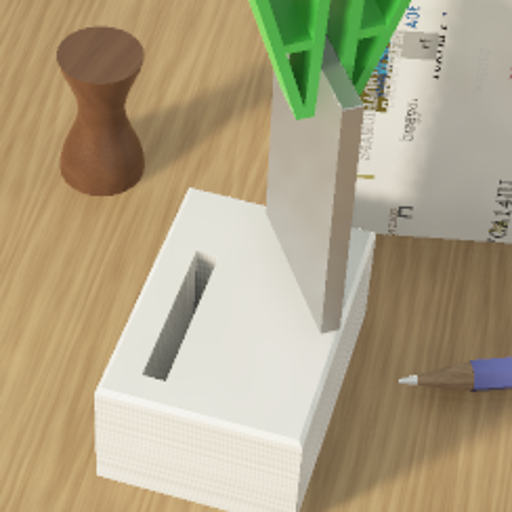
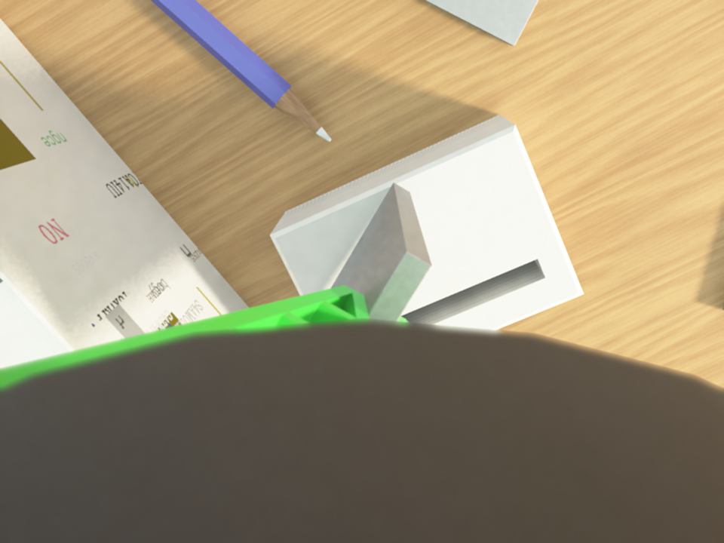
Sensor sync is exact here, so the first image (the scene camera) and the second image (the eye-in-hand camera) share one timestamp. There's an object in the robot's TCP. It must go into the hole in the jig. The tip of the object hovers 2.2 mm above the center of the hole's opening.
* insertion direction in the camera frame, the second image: [0.04, -0.28, 0.96]
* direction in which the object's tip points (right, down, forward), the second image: [0.01, -0.27, 0.96]
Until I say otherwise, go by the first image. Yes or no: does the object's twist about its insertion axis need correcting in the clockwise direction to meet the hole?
Yes
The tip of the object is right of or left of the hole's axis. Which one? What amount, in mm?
right, 27 mm
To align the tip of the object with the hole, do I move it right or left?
left
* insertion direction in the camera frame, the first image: [-0.06, 0.71, 0.70]
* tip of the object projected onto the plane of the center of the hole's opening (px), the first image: x=301, y=276
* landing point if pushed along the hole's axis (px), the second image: x=362, y=250
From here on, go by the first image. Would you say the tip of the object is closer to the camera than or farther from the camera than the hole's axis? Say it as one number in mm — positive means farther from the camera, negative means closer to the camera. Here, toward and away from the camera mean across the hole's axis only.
14
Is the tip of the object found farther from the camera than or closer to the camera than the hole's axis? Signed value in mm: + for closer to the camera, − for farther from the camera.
-14
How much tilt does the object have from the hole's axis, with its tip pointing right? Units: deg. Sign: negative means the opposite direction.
1
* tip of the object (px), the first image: x=301, y=270
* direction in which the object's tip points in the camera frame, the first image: [-0.05, 0.69, 0.72]
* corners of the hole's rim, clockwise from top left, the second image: x=395, y=317, x=537, y=258, x=545, y=278, x=404, y=336
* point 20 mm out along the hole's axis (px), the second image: x=477, y=324
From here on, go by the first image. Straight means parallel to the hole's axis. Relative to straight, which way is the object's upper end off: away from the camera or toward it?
Its upper end is off toward the camera.
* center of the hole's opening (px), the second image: x=469, y=298
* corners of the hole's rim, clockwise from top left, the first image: x=196, y=250, x=219, y=256, x=165, y=381, x=141, y=375
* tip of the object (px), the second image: x=362, y=252
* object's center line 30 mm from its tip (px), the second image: x=361, y=285
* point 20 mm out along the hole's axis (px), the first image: x=183, y=254
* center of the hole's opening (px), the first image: x=181, y=313
